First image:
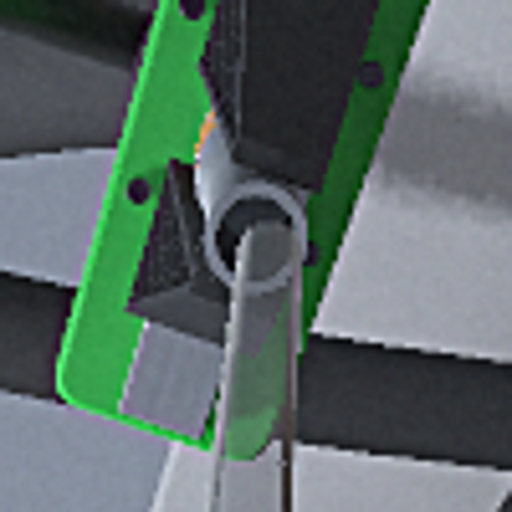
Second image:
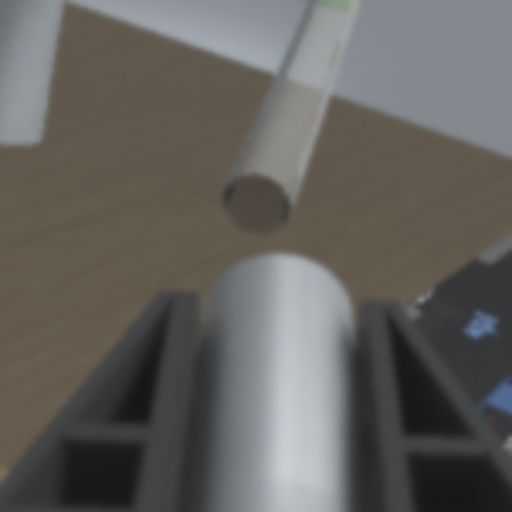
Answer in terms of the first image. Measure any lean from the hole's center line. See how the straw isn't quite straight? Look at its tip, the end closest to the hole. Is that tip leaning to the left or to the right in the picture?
Right
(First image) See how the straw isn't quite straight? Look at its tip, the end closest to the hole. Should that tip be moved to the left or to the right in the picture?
Left
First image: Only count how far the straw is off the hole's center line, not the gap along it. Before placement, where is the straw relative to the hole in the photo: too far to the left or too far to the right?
It's too far to the right.
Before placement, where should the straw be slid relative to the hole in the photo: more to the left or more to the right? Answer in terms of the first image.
It should be slid more to the left.
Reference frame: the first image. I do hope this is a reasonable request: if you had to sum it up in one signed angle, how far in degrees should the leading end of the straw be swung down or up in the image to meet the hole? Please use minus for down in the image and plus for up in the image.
-9°
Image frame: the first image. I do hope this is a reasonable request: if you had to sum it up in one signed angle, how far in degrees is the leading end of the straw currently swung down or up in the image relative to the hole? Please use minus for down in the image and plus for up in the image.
+9°
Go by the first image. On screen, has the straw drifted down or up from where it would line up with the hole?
Up
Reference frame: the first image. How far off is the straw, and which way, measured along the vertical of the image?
2.5 mm toward the top
